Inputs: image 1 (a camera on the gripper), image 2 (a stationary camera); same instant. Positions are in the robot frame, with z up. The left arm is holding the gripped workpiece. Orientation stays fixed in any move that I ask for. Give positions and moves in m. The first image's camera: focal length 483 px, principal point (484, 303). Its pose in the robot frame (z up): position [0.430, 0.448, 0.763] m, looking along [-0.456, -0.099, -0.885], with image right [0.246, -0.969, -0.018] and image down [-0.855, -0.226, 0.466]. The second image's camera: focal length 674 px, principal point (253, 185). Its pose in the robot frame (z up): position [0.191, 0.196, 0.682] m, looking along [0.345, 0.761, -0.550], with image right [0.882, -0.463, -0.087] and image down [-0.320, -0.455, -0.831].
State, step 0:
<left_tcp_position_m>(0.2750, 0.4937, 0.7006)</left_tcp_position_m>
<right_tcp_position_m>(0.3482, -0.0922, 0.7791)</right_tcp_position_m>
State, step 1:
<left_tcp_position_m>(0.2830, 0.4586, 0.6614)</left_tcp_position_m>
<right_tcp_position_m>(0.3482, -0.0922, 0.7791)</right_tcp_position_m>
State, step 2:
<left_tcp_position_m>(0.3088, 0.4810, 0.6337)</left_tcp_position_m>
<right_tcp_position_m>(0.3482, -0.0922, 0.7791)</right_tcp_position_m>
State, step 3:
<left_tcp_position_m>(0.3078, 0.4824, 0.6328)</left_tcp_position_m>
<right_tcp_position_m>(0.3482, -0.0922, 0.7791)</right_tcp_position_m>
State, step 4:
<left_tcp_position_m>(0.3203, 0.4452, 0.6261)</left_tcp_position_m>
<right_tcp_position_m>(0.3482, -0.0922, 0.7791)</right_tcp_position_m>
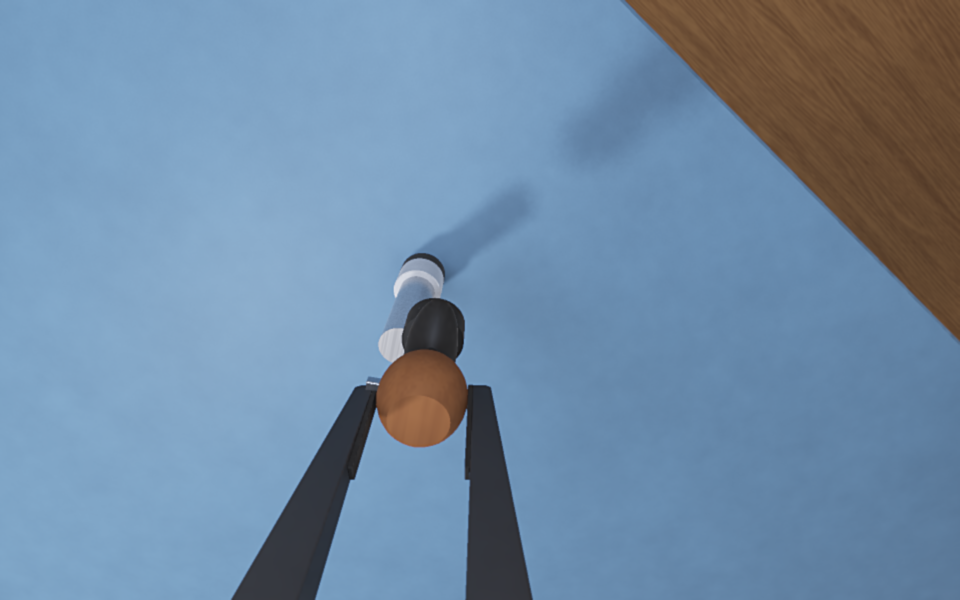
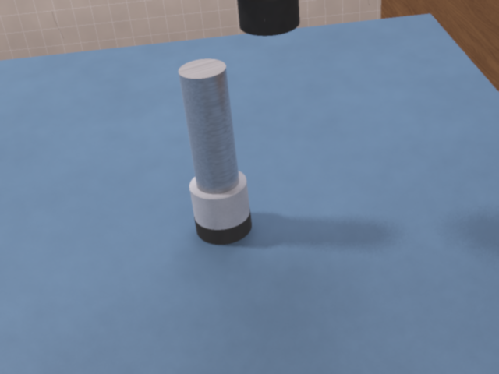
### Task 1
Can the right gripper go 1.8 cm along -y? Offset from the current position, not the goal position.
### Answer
(0.0000, -0.0180, 0.0000)
